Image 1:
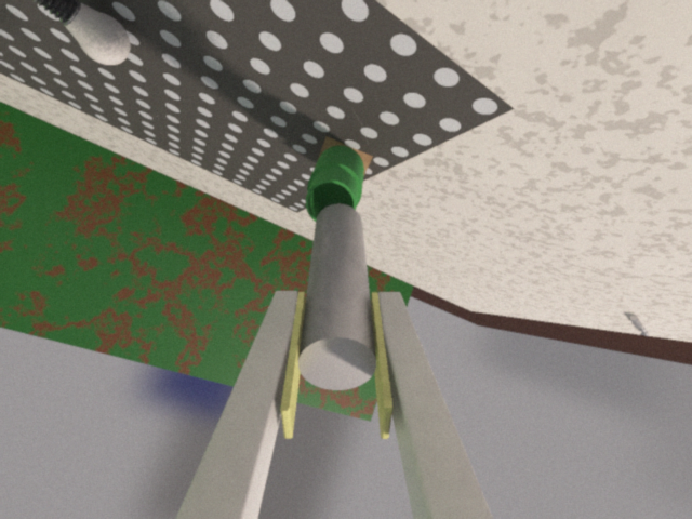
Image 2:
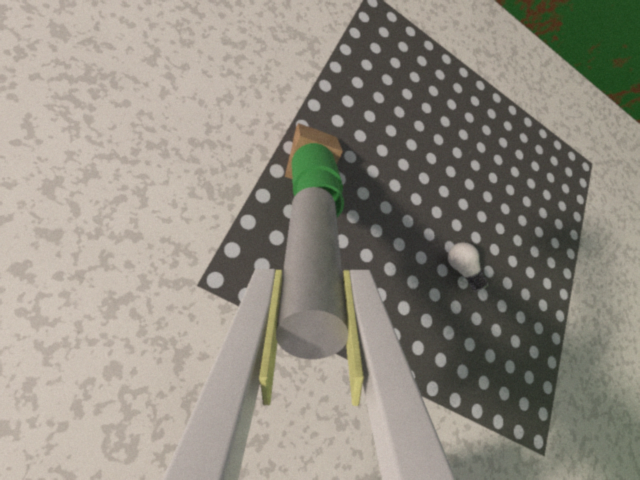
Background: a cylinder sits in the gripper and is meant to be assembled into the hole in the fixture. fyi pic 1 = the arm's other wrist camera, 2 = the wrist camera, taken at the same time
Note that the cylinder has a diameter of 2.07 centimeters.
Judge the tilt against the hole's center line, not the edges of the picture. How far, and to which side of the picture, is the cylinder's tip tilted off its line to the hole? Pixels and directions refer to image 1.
5° to the left
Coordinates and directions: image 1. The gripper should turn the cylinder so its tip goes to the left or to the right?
So the tip goes to the right.
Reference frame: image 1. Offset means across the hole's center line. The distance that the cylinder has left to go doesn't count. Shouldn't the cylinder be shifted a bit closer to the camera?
Yes
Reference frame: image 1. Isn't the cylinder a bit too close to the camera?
No
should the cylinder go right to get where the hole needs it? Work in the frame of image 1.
no
